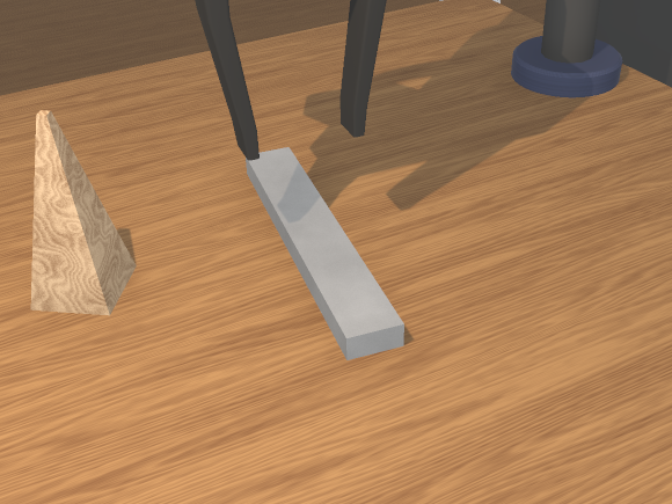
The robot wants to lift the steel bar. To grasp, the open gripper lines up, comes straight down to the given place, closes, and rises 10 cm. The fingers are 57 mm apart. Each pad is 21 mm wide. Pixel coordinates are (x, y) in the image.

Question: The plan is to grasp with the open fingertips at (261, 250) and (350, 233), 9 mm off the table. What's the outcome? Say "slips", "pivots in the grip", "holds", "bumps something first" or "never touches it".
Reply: holds
